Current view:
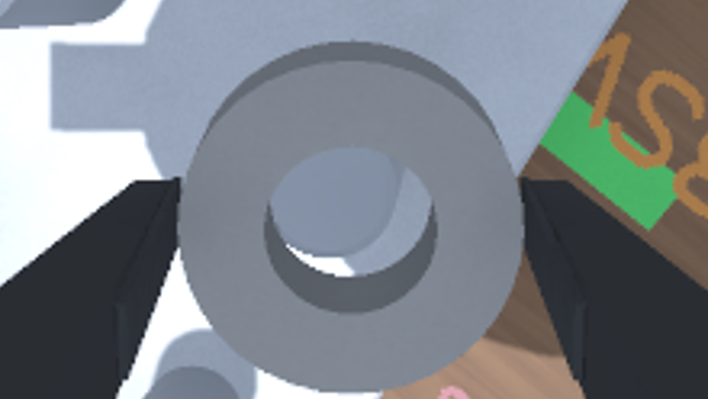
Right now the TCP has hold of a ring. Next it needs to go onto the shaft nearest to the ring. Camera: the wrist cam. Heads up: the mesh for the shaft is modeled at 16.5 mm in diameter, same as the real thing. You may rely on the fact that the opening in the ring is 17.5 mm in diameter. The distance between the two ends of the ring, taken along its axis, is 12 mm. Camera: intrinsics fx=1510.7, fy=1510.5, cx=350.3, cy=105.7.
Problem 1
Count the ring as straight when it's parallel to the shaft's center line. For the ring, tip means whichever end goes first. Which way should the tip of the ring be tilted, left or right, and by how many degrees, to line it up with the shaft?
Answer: Right, 4 degrees
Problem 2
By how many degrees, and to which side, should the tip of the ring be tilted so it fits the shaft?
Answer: 4° to the right
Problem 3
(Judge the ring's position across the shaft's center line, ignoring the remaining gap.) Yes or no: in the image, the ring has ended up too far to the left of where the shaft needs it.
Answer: No
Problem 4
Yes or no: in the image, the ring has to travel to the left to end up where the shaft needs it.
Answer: Yes
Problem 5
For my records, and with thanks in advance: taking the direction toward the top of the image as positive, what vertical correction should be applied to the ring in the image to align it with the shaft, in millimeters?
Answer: -1.2 mm
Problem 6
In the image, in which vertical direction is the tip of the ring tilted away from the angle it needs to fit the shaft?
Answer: Up
